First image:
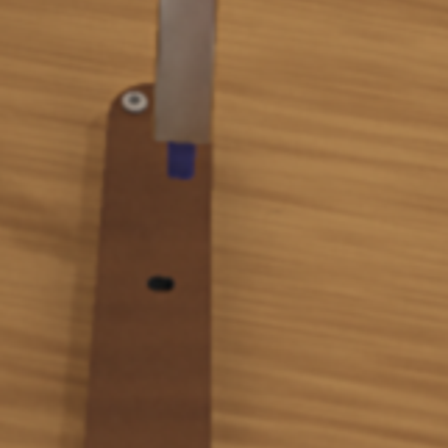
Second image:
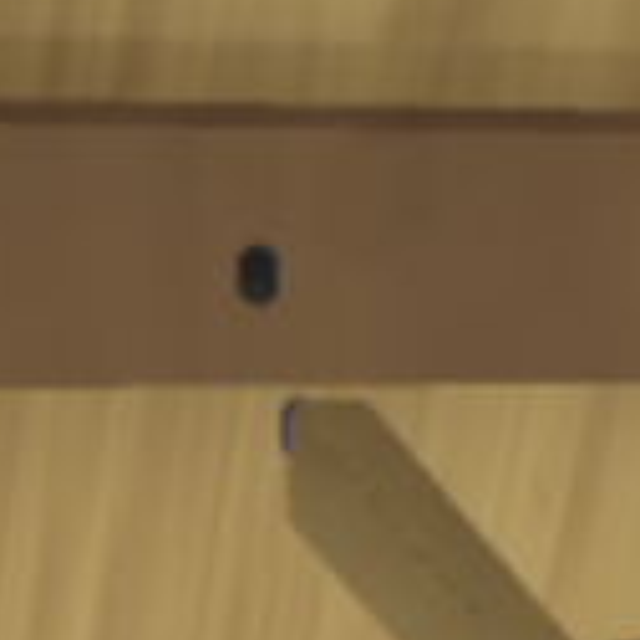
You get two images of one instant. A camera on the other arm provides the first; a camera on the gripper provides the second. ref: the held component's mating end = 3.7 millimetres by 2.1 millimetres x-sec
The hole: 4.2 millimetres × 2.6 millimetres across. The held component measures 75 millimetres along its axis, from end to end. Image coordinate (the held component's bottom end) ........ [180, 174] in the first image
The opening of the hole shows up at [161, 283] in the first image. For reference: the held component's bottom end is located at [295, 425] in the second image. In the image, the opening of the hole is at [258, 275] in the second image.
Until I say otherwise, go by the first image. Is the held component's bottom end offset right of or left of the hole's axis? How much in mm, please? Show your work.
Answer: Tip at [180, 174], hole at [161, 283]
Gap along the axis ≈ 24.9 mm
Pushed straight in, it lands at [176, 276]
Its miss has a component of 15.7 px right
Scale that way ≈ 6.52 px/mm
Offset = 15.7 / 6.52 = 2.4 mm
So: Right, 2.4 mm

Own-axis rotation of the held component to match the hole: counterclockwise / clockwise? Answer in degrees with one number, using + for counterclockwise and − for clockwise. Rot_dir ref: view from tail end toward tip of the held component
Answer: 2

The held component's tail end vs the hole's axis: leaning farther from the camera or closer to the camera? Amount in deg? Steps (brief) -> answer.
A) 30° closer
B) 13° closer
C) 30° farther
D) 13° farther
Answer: If it were straight, the held component would be seen about 39° from end-on
It's seen about 52° from end-on
Its tail end leans 52 - 39 = 13° farther from the camera, so its tip points closer to the camera
So: D

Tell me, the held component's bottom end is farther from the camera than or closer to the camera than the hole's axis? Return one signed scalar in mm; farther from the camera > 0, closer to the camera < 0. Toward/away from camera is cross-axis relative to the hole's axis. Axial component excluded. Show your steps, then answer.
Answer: The first image: tip at [180, 174], hole at [161, 283]
The second image: tip at [295, 425], hole at [258, 275]
Let g be the gap along the axis, d the offset away from the first image's camera, and s the offset to the right in the first image
s ≈ 2.4 mm
In the first image it looks 14.4 mm out along the axis: 0.53 g + 0.85 d - 0.01 s = 14.4
In the second image it looks 1.1 mm across the axis (right is positive): 0.99 d - 0.11 s = 1.1
Solving: g = 25.0 mm, d = 1.4 mm
So: 1.4
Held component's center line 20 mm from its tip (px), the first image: [186, 34]
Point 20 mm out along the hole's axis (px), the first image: [161, 204]
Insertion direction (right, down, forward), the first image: [-0.08, 0.47, 0.88]
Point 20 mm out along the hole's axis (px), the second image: [269, 362]
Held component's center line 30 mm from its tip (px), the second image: [466, 620]
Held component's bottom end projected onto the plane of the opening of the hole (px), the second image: [278, 309]

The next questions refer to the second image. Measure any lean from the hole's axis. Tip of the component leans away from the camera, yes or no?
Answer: No

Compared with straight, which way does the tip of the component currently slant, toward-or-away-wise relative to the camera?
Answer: Toward the camera
